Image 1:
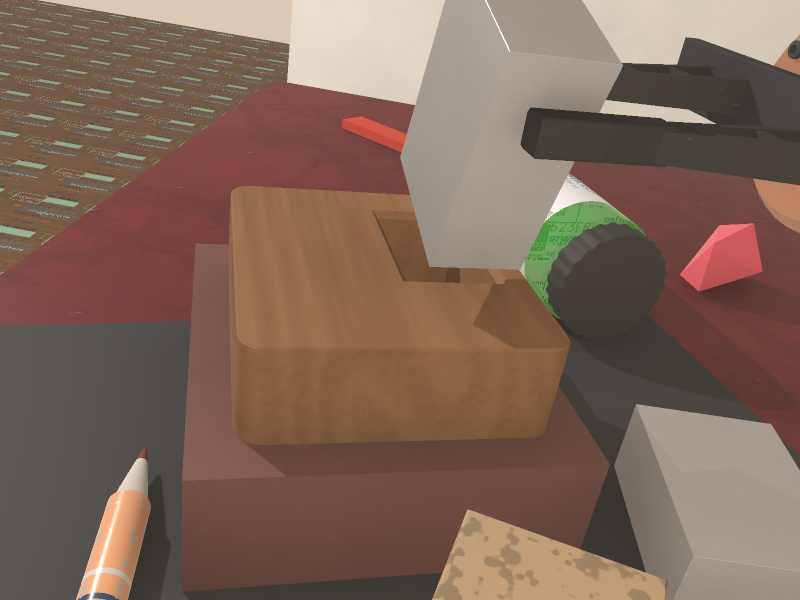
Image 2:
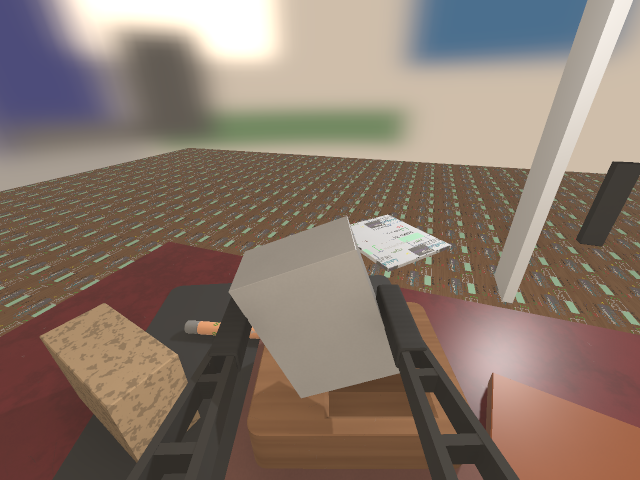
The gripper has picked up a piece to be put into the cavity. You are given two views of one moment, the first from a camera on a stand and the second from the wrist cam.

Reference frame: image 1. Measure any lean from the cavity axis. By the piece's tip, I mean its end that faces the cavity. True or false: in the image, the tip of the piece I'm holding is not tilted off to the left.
False

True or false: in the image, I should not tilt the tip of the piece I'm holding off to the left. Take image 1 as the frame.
True

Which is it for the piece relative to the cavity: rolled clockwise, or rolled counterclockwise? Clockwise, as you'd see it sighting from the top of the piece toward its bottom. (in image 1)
counterclockwise

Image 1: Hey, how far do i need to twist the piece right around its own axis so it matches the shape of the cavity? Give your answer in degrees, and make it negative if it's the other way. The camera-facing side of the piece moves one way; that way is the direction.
-2

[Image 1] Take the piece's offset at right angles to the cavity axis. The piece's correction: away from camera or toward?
Away from the camera.

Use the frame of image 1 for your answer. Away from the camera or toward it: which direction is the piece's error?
Toward the camera.

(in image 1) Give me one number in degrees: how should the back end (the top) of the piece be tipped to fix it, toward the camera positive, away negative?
-18°

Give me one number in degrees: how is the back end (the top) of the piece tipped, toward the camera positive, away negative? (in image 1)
+18°
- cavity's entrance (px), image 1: (435, 244)
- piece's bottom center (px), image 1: (457, 211)
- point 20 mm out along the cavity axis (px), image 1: (446, 181)
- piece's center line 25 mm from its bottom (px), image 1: (485, 137)
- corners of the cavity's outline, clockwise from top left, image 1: (378, 212), (457, 216), (500, 280), (408, 278)
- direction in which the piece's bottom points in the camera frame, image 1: [-0.23, 0.65, 0.73]
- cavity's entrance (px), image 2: (375, 385)
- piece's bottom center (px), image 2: (346, 359)
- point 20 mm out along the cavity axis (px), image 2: (379, 355)
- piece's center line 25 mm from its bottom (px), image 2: (327, 321)
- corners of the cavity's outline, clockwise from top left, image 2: (328, 361), (414, 361), (432, 413), (329, 413)
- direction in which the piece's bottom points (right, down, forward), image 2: [0.35, 0.82, 0.46]
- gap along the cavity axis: 16.8 mm
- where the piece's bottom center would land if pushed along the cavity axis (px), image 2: (345, 384)
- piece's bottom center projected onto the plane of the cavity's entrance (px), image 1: (446, 266)

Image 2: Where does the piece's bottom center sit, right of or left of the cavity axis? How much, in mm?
14.0 mm left

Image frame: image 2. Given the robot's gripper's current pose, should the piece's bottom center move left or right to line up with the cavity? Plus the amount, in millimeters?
14.0 mm right

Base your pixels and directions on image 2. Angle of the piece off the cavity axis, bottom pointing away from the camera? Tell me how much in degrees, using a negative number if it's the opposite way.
6

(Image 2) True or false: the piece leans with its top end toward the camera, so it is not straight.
True
